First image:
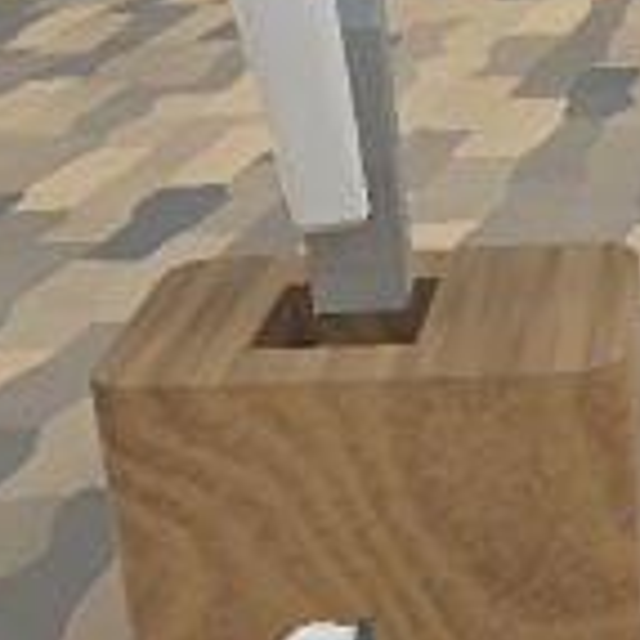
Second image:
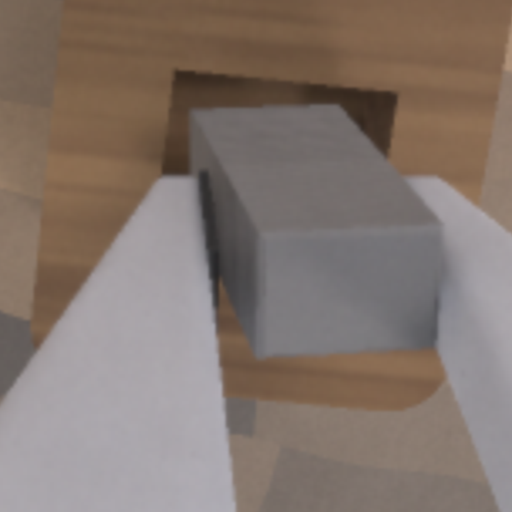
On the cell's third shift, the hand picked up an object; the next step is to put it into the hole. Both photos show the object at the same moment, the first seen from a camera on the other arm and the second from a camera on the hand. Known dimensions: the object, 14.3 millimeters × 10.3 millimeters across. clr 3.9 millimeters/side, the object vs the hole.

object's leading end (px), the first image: (365, 287)
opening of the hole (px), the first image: (348, 312)
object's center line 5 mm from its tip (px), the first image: (360, 246)
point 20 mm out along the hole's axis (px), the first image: (328, 136)
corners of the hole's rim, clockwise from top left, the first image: (286, 283), (441, 277), (415, 344), (246, 350)
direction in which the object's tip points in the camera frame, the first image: [0.07, 0.88, 0.48]
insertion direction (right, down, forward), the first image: [0.07, 0.92, 0.38]
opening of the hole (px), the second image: (274, 168)
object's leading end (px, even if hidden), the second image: (262, 156)
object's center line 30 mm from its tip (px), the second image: (343, 281)
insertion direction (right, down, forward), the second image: [-0.01, -0.25, 0.97]
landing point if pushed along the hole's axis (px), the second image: (260, 148)
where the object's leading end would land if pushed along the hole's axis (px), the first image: (367, 306)

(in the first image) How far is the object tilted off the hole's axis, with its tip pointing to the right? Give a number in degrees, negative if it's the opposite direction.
1

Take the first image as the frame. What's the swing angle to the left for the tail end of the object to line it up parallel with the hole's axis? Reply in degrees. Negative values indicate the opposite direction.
-1

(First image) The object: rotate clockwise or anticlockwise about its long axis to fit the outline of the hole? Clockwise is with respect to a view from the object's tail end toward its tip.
clockwise

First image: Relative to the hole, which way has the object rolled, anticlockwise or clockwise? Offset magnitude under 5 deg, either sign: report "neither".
anticlockwise

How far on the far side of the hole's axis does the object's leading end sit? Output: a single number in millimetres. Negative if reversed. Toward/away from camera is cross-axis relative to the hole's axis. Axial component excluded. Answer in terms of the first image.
1

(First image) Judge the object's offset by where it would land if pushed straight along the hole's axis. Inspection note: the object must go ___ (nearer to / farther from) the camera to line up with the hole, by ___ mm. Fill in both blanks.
Nearer to, 1 mm

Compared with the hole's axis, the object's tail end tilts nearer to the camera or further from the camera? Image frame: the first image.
nearer

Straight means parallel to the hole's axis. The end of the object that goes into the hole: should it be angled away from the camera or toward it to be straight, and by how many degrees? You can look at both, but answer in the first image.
Toward the camera, 6°

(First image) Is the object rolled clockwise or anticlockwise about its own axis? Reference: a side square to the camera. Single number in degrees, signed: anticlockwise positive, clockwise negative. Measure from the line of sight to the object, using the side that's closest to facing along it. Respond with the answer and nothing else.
-5

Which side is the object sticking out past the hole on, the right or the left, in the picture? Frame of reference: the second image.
left
